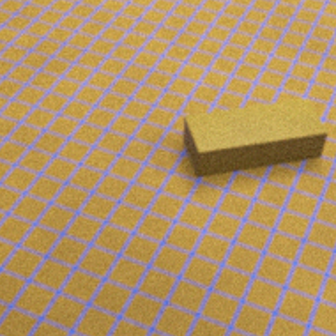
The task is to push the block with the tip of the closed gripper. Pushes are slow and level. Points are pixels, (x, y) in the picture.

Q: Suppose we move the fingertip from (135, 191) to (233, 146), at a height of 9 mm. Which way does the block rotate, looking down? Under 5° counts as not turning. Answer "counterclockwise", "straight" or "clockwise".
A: straight
